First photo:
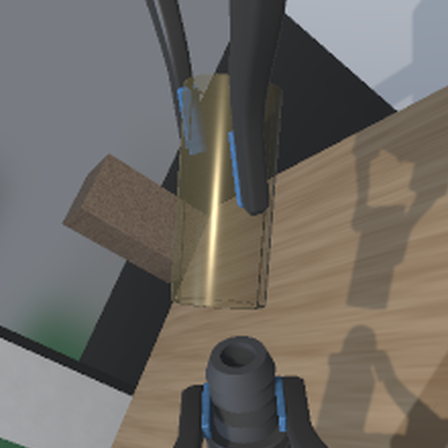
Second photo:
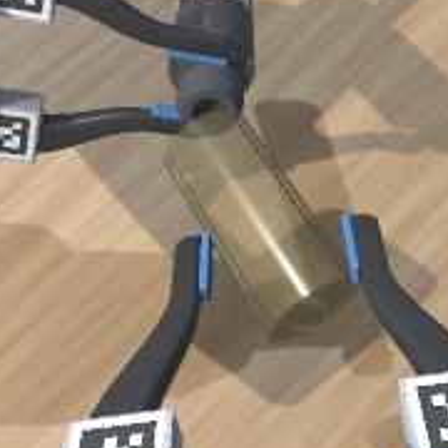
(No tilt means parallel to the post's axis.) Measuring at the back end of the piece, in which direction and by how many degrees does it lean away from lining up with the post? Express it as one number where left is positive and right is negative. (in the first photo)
-12.9°

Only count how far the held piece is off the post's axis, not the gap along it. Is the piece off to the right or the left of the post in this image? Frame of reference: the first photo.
The left

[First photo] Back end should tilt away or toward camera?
toward
